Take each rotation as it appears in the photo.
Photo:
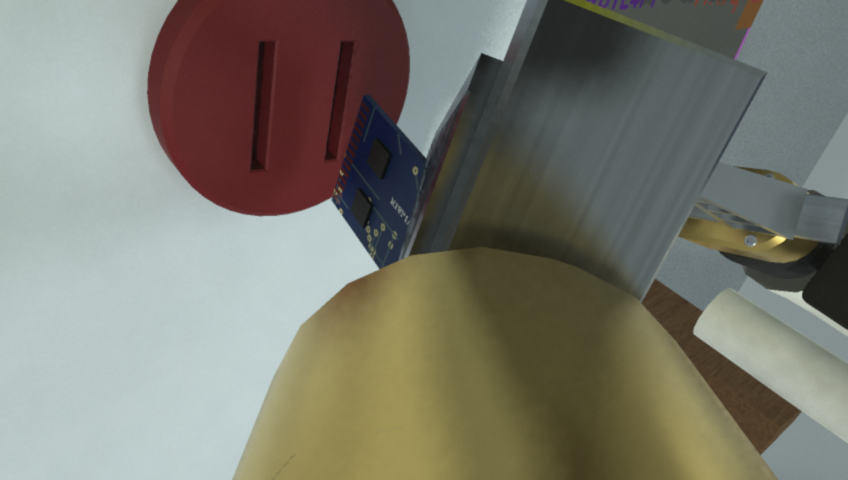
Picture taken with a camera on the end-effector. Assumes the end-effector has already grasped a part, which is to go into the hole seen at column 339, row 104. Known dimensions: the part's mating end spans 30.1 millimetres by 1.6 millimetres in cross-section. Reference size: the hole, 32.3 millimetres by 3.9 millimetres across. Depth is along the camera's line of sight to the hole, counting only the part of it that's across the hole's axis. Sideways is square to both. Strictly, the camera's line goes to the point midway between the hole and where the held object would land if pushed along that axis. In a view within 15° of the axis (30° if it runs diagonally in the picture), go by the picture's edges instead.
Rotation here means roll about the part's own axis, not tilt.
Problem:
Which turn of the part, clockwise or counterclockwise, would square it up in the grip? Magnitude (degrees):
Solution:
9 degrees clockwise

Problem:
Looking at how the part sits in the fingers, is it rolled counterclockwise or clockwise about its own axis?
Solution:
Counterclockwise
